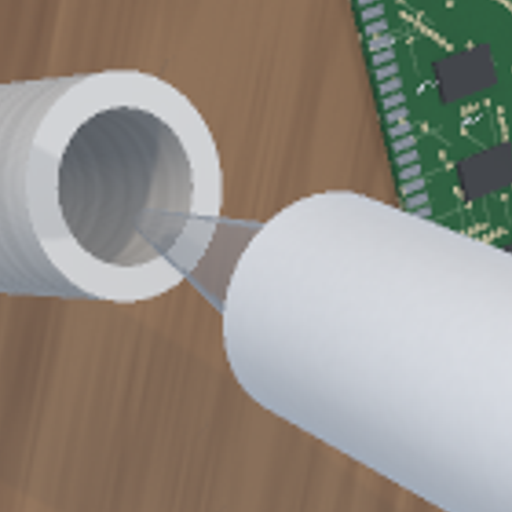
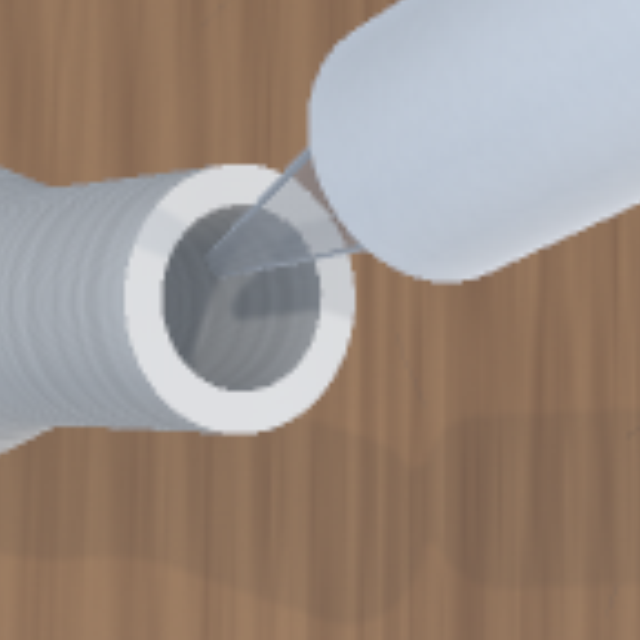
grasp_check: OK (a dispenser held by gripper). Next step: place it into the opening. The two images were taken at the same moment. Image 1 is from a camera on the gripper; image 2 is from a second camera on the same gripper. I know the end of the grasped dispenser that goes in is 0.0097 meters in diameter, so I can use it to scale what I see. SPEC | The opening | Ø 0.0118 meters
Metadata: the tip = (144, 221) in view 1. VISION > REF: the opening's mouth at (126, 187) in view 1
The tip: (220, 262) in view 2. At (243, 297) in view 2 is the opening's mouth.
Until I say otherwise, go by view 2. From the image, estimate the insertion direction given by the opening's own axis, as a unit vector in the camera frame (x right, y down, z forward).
[-0.54, 0.16, 0.83]
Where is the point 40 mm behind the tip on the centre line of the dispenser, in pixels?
(586, 59)
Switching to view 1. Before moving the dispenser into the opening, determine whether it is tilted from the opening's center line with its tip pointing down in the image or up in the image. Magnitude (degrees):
up, 13 deg
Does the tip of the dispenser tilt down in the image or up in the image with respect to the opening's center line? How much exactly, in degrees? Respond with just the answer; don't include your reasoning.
up, 13 deg
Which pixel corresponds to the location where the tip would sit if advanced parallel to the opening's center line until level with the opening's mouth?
(142, 221)
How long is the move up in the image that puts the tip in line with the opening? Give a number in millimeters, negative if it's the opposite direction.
2.5
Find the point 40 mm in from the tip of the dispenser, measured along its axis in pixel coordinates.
(458, 372)
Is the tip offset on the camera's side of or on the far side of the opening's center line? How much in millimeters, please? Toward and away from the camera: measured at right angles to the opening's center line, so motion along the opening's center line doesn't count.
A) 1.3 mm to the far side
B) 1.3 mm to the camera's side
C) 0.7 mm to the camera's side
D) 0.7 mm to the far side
A
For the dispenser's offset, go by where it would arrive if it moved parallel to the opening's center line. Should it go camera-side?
Yes.
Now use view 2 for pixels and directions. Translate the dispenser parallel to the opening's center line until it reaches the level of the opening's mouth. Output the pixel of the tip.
(218, 262)
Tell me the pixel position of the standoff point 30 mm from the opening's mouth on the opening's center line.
(524, 285)
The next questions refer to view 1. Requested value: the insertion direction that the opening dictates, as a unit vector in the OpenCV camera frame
[-0.54, -0.16, 0.83]
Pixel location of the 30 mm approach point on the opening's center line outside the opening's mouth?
(364, 181)
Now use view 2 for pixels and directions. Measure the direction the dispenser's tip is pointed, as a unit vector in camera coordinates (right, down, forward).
[-0.50, 0.38, 0.78]
